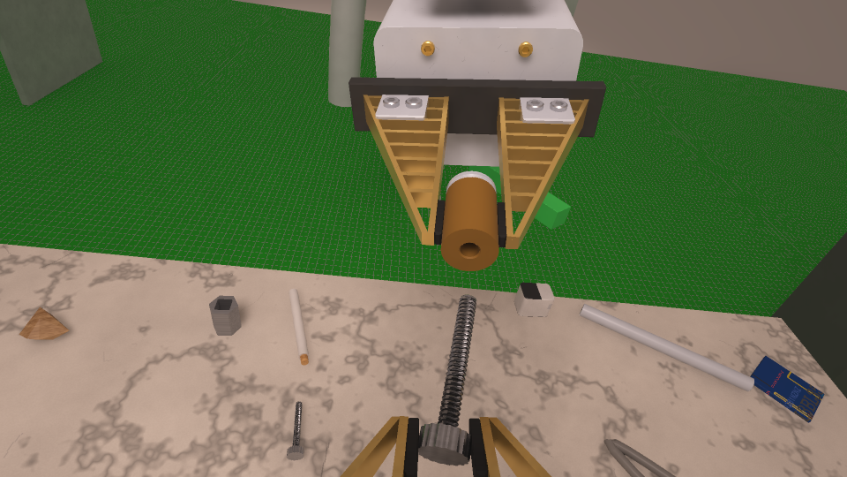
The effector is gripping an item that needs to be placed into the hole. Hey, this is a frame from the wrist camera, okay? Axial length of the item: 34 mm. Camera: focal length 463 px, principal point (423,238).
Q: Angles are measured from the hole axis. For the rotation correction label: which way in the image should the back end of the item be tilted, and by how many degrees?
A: Right, 7°
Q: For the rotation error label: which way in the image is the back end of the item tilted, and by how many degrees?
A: Left, 7°
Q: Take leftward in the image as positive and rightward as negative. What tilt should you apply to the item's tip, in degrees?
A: 7°
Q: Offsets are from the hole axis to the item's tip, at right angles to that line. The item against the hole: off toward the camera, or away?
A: away
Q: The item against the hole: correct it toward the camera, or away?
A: toward the camera
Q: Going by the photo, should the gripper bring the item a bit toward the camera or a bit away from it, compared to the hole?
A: A bit toward the camera, 1.1 mm.
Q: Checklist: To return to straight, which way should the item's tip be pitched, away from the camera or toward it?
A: The tip should be pitched 7° away from the camera.
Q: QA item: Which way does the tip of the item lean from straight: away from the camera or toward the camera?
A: The tip leans 7° toward the camera.
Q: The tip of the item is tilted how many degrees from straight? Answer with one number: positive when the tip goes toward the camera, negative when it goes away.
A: +7°
